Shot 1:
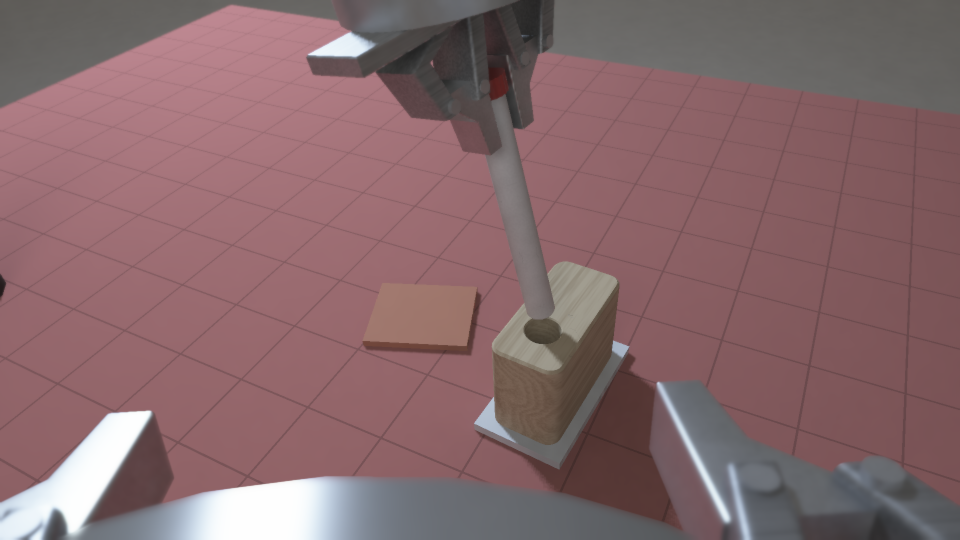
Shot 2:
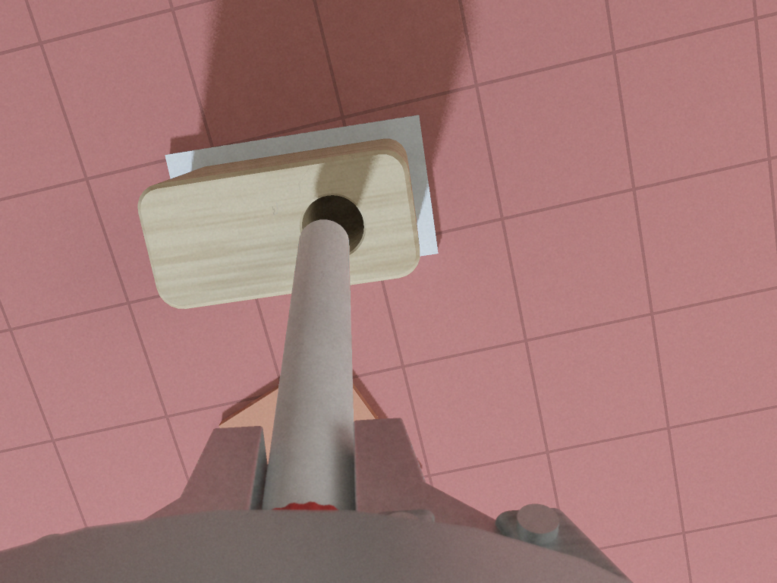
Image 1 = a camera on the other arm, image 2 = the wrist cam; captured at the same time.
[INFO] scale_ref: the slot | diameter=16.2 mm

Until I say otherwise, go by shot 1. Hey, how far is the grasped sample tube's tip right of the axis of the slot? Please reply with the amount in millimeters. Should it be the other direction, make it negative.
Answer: -1.0

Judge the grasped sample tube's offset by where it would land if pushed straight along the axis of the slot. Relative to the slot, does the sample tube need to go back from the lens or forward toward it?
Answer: Forward toward the lens, 2.4 mm.

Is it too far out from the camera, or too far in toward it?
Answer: Too far out from the camera, 2.4 mm.

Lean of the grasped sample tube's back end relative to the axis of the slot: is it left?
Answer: Yes

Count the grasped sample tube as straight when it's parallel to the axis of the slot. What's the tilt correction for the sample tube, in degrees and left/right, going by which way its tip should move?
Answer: 12° left

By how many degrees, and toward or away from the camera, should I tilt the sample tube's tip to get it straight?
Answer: 3 degrees, away from the camera.

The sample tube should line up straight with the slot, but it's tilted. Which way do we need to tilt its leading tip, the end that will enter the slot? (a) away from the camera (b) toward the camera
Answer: a

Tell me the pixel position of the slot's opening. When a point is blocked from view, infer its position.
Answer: [543, 330]

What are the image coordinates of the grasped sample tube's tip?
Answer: [541, 311]

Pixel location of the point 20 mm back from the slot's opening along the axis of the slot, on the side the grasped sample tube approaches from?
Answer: [543, 296]

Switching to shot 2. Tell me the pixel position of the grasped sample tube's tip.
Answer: [324, 241]

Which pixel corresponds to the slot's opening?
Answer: [332, 226]

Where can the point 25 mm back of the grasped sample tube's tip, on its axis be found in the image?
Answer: [321, 285]

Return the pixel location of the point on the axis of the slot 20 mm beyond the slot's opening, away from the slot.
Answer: [324, 241]

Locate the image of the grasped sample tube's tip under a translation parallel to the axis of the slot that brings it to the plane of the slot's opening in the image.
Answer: [327, 234]

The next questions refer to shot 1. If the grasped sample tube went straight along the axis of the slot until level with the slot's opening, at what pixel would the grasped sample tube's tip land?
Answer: [540, 326]
